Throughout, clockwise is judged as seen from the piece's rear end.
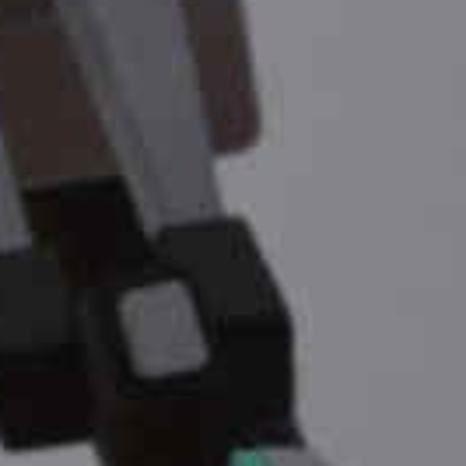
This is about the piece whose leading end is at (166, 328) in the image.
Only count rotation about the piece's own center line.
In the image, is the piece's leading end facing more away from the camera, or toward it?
toward

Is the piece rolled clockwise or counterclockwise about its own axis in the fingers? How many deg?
4° clockwise

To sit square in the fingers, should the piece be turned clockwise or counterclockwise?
counterclockwise
